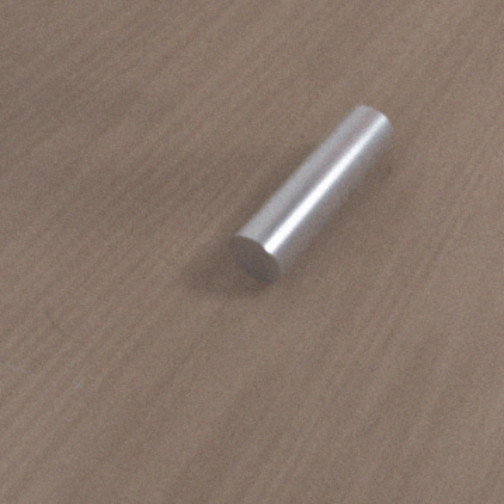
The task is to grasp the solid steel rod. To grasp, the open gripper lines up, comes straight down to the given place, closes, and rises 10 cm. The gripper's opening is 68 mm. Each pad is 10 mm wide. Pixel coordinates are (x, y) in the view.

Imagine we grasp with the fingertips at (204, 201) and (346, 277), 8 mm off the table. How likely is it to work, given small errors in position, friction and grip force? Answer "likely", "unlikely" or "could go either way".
likely
